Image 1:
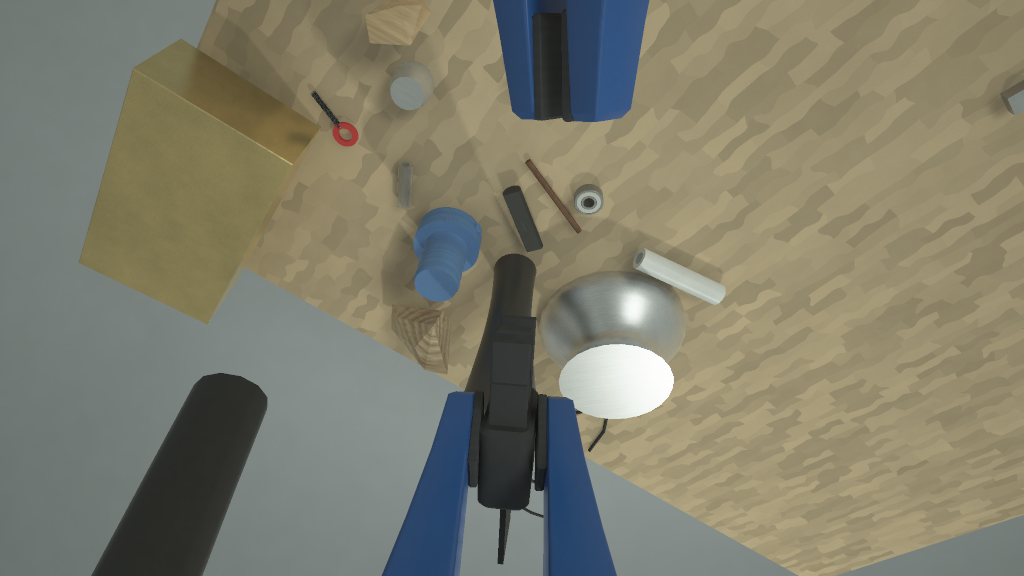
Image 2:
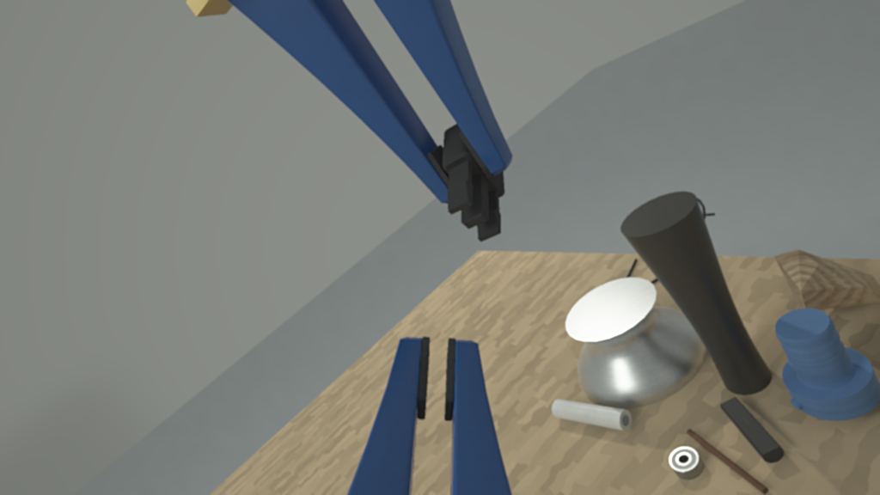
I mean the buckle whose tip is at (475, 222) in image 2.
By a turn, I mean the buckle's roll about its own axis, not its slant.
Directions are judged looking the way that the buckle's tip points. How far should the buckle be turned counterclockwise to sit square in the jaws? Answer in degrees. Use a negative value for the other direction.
-4.3
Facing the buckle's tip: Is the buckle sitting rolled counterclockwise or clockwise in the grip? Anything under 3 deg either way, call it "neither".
Clockwise
